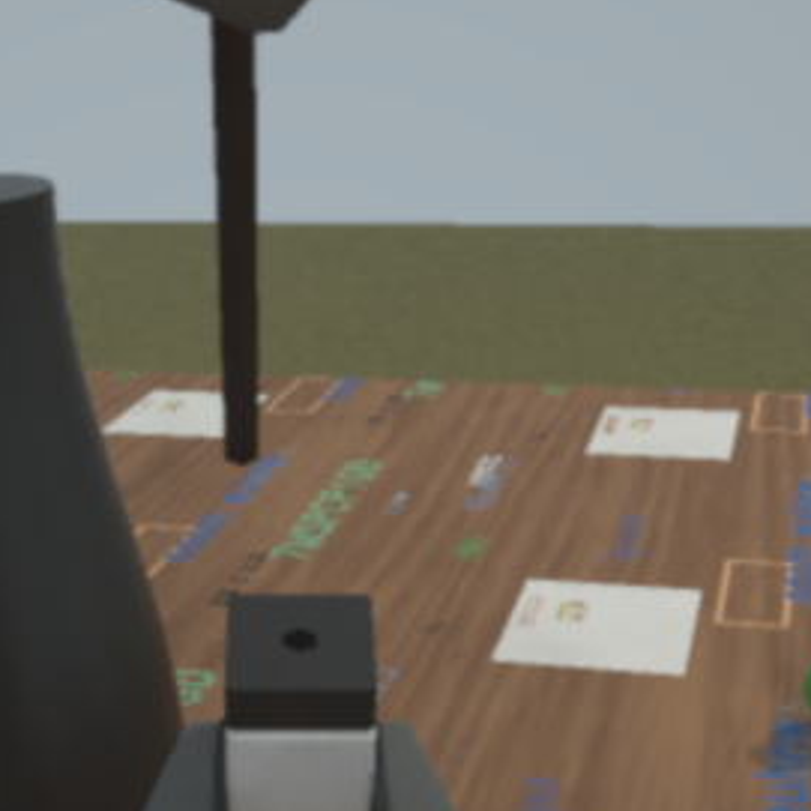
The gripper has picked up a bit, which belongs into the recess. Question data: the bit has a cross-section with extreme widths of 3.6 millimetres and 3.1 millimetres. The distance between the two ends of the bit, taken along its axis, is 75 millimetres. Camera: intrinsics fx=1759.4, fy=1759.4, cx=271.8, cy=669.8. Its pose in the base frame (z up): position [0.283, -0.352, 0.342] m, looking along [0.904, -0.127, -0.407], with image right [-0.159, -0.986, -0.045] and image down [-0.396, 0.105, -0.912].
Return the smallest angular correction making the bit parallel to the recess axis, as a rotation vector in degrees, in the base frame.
[3, 17, 1]

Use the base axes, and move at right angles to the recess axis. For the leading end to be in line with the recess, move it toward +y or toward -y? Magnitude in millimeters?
-y, 5.4 mm

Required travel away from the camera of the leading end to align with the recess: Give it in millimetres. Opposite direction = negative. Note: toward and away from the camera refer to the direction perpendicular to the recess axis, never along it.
-0.3

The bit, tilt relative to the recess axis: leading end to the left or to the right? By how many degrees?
0°

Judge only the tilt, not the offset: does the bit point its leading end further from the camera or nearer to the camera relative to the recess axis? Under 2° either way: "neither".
Further

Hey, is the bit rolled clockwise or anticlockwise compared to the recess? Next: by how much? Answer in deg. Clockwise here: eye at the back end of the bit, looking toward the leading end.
Hard to tell from this view: somewhere between 21° clockwise and 10° anticlockwise. A closer look or another angle would help.
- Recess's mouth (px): (300, 640)
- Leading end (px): (241, 453)
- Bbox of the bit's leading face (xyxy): [223, 439, 259, 467]
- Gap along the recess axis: 21.2 mm
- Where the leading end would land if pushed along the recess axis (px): (243, 638)
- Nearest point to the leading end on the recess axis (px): (302, 455)
